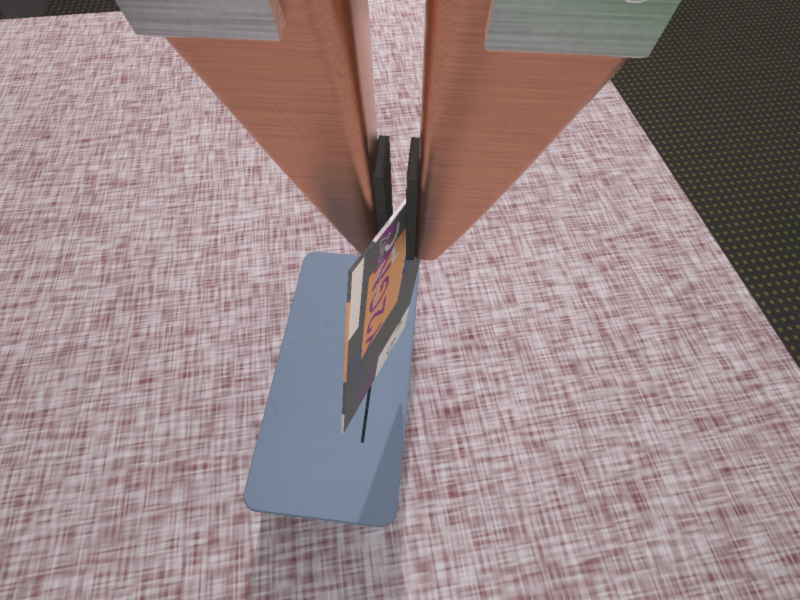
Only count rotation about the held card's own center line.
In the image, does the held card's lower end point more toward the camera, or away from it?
away
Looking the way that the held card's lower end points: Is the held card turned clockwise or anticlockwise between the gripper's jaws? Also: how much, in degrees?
19 degrees clockwise
